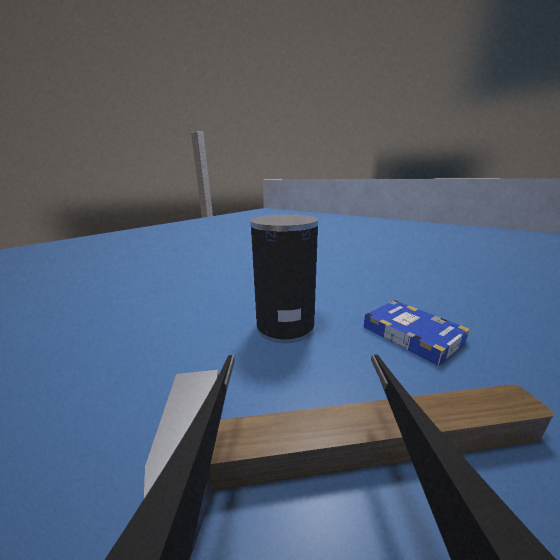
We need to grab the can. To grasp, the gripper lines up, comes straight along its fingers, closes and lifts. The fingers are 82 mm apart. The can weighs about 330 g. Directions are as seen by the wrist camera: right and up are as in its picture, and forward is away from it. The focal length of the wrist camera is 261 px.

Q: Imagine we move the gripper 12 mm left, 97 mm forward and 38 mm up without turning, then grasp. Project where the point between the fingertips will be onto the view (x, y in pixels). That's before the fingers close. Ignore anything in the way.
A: [281, 288]

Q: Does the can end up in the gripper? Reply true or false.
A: false

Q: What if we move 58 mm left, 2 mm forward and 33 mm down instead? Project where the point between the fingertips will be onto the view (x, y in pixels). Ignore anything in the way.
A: [207, 410]

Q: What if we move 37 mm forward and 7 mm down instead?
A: [298, 351]

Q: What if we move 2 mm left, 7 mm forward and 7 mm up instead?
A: [299, 342]
